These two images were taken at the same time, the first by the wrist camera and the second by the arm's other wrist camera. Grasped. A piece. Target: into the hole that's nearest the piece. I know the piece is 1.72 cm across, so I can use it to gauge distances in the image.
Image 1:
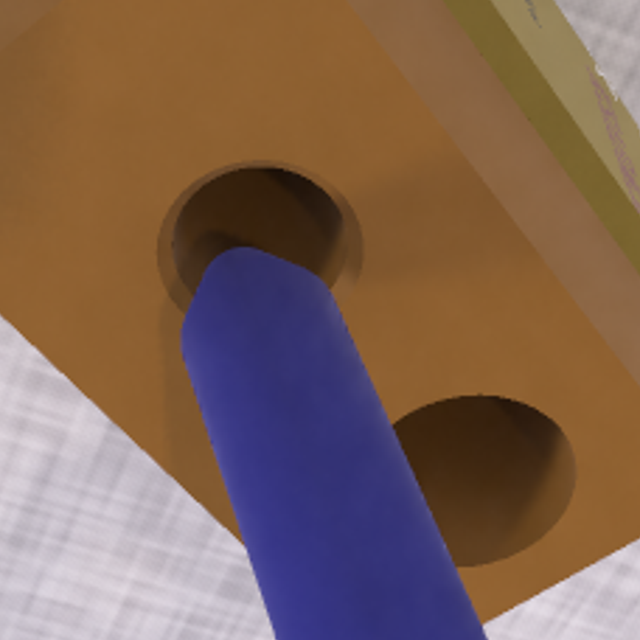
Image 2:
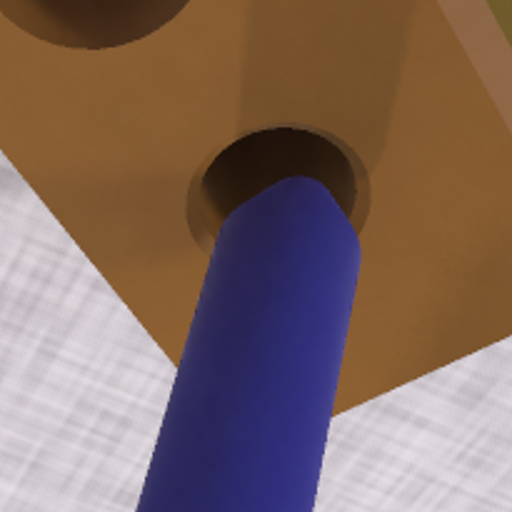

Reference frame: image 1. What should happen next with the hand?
Tilt the piece's back end 11° left, pivoting on its tip. Move the piece 2.3 mm right and 1.5 mm towards the camera. Then guide it straight in.
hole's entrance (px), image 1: x=260, y=255
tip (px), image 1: x=240, y=281
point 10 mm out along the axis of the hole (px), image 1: x=263, y=306
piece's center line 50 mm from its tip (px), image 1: x=353, y=573
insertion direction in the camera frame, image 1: [-0.05, -0.72, 0.69]
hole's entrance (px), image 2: x=277, y=204
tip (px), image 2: x=299, y=206
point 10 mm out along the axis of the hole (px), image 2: x=280, y=251
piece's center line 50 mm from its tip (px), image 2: x=232, y=478
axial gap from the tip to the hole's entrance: 2.7 mm
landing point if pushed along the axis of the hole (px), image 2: x=298, y=194
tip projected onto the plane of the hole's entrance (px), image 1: x=239, y=268
